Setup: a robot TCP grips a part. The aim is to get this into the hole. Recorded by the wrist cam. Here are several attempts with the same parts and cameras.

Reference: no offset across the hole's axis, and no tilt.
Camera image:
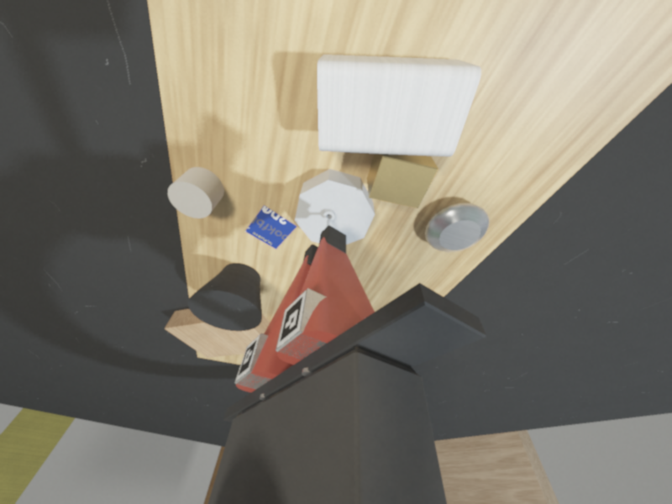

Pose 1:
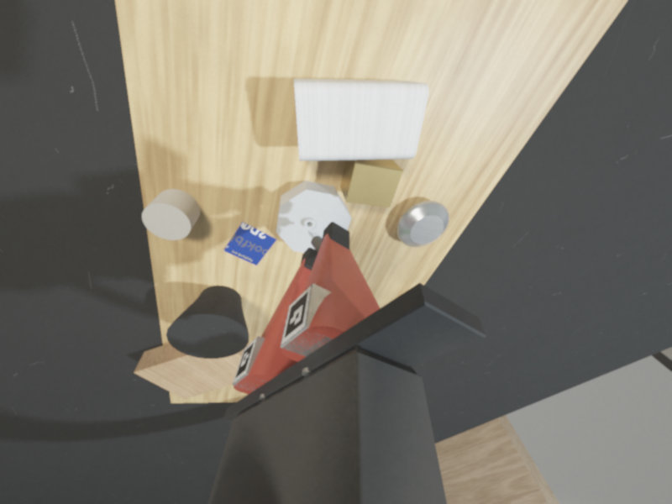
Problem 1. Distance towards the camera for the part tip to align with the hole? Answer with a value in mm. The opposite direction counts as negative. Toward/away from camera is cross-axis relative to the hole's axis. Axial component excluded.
+0.1

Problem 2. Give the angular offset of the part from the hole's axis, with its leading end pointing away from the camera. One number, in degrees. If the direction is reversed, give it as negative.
+7.5
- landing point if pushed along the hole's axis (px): (307, 224)

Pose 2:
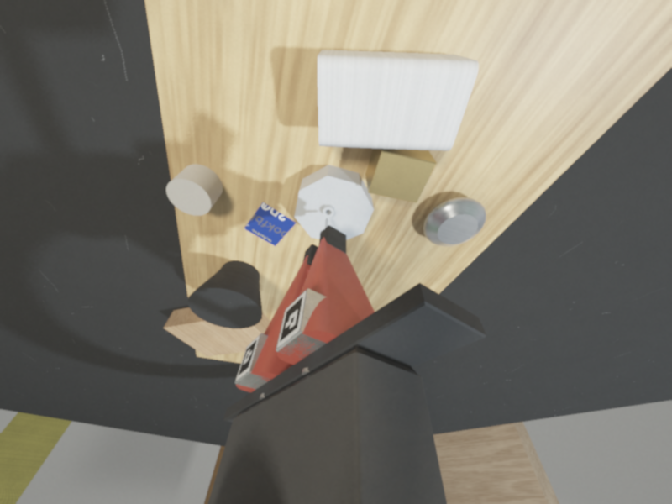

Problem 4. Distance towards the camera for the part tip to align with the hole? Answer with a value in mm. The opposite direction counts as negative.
+1.4

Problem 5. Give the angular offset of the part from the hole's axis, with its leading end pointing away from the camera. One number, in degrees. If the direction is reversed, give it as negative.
-0.3
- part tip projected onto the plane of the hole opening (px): (327, 213)

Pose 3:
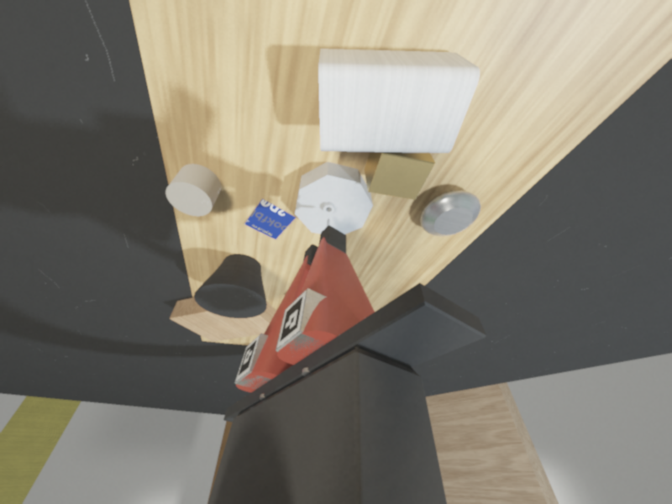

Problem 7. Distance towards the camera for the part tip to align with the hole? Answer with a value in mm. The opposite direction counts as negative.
+0.2
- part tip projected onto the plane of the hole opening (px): (328, 209)

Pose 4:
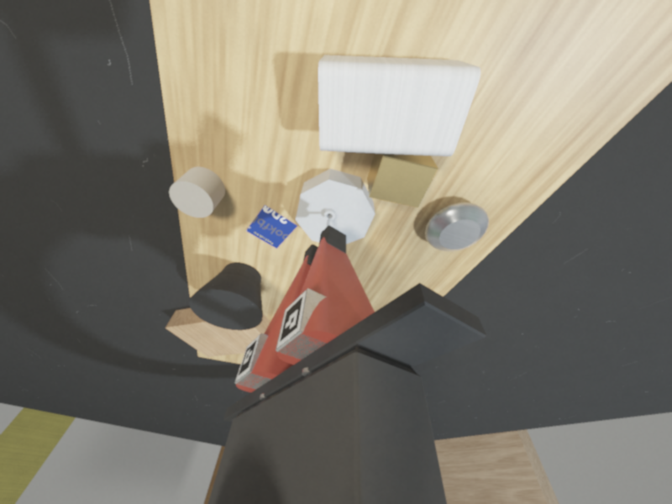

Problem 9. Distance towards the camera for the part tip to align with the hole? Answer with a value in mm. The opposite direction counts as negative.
-0.2
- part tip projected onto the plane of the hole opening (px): (329, 215)

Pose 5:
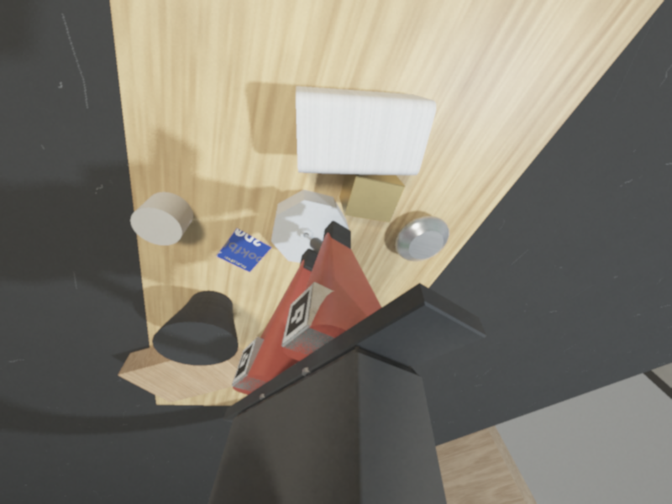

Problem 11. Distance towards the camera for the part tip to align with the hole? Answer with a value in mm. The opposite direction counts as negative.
-1.3

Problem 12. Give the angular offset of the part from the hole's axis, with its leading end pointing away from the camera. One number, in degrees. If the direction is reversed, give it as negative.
+12.3
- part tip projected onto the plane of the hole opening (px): (304, 233)

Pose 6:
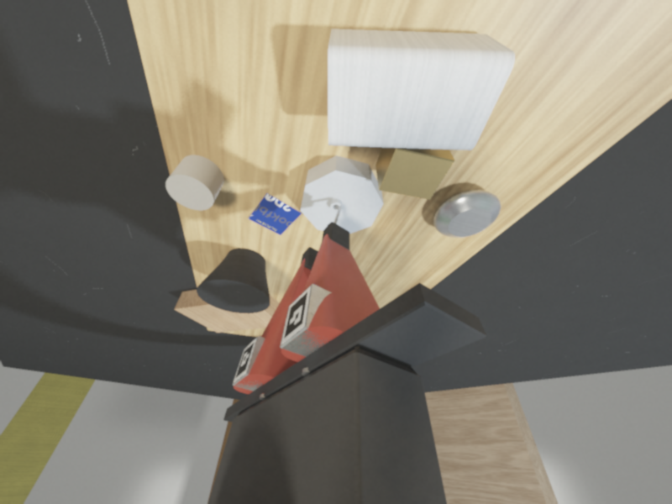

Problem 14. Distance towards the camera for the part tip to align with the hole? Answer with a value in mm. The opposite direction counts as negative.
-5.4

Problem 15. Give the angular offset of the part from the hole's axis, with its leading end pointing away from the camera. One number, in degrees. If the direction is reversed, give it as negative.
-12.9
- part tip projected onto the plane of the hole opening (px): (341, 201)

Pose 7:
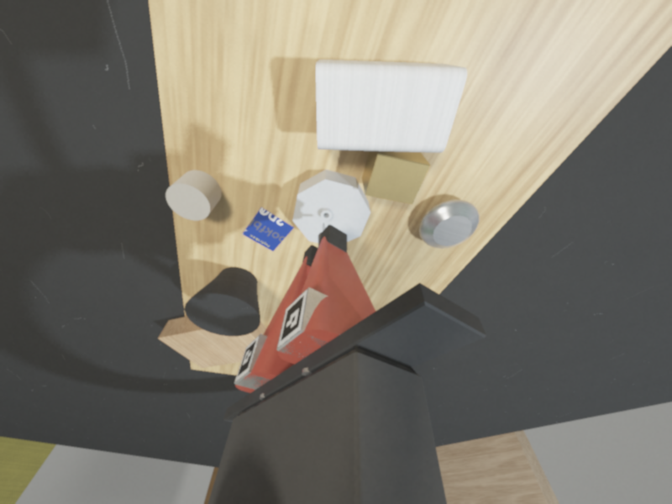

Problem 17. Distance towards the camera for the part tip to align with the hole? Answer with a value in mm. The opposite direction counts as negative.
+2.3

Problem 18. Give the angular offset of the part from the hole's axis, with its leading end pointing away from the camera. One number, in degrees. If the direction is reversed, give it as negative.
+3.6
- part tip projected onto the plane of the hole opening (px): (323, 217)
